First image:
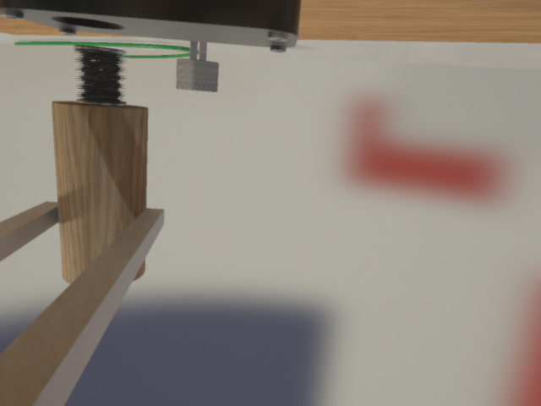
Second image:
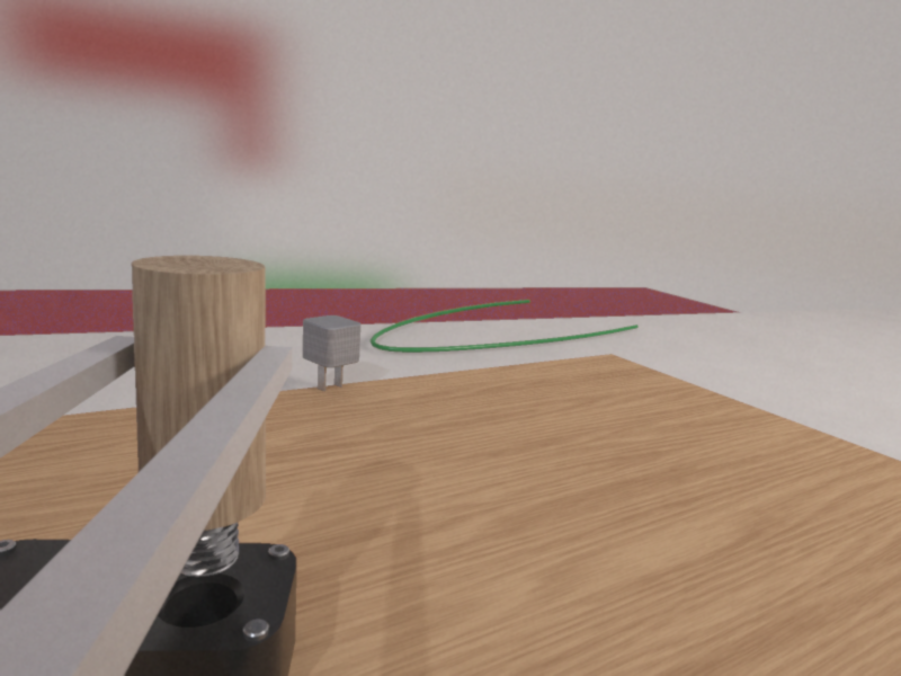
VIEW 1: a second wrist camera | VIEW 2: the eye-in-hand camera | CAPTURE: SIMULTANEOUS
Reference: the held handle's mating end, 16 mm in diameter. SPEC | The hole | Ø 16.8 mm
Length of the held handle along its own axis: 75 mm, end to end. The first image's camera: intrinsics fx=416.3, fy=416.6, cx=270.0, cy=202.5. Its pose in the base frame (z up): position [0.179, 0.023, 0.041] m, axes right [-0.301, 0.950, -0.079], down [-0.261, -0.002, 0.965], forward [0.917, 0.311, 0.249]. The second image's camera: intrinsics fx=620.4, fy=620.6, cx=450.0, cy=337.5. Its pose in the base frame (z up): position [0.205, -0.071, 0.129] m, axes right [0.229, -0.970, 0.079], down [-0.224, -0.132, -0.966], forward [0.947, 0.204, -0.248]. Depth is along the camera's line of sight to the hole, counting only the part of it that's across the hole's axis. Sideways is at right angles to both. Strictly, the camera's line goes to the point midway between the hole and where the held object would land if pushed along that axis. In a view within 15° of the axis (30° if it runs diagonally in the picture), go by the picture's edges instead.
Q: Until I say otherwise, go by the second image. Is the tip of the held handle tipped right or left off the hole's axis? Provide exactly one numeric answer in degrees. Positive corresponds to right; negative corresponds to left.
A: 0

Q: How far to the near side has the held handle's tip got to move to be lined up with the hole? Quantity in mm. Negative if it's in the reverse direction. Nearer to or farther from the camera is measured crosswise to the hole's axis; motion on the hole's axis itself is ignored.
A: 6.4

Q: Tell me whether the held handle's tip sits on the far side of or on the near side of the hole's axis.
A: Far side

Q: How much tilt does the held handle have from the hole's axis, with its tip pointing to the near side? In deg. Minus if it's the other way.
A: 0

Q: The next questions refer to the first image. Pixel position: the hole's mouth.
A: (89, 23)

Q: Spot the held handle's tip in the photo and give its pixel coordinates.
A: (100, 48)

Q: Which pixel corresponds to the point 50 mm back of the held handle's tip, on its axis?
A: (103, 203)

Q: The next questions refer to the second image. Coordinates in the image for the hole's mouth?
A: (201, 598)

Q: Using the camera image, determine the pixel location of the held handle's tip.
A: (205, 560)

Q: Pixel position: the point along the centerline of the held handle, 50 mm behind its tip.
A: (202, 371)

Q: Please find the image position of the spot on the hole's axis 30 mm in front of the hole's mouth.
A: (198, 487)

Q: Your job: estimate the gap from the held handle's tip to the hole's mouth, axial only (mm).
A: 6.2 mm

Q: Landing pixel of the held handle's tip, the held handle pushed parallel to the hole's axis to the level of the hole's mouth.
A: (206, 581)

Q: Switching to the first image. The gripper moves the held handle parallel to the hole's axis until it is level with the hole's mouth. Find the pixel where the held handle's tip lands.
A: (100, 27)

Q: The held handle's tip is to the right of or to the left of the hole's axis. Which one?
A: Right
